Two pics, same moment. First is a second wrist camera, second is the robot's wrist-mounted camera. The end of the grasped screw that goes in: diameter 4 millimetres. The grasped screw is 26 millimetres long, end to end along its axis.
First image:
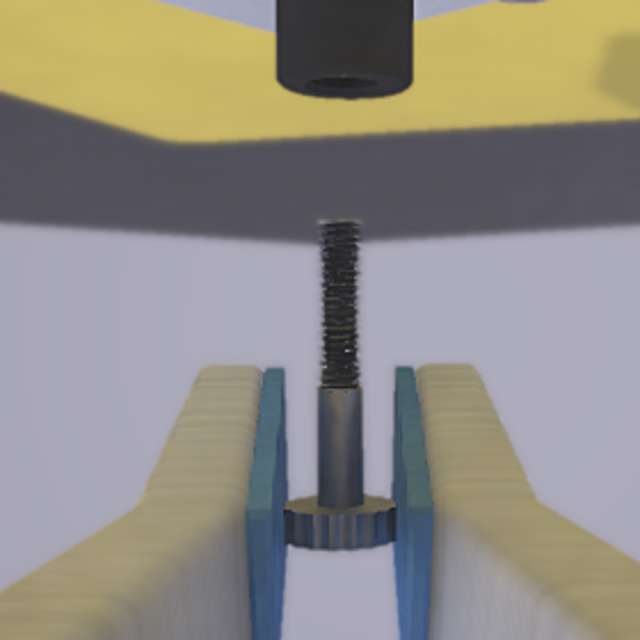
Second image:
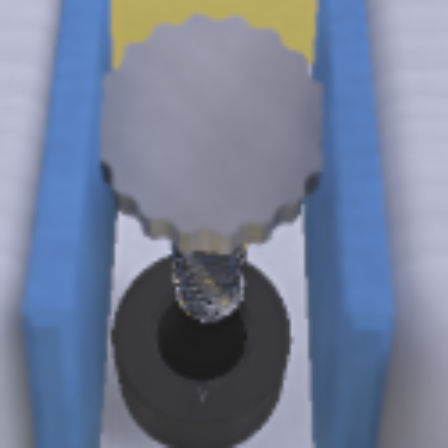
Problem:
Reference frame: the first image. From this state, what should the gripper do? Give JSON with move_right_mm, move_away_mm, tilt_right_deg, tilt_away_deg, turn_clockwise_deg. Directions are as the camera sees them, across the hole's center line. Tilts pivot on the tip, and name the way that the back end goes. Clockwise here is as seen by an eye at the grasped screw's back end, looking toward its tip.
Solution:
{"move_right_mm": 0.4, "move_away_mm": -0.1, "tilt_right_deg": 0, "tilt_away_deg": 0, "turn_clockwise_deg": 0}
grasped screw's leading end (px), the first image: (339, 220)
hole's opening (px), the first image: (345, 86)
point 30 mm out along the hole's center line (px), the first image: (344, 454)
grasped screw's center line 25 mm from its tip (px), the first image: (340, 526)
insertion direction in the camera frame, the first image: [0.00, -1.00, -0.01]
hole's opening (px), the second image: (201, 334)
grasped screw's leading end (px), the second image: (209, 287)
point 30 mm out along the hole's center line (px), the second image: (202, 177)
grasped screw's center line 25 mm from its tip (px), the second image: (211, 129)
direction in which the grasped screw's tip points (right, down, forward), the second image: [-0.02, 0.40, 0.92]
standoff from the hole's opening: 11 mm
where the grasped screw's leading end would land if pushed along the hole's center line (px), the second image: (208, 332)
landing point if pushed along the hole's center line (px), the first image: (340, 86)

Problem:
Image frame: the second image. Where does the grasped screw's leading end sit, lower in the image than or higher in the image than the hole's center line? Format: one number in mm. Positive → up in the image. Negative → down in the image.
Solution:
0
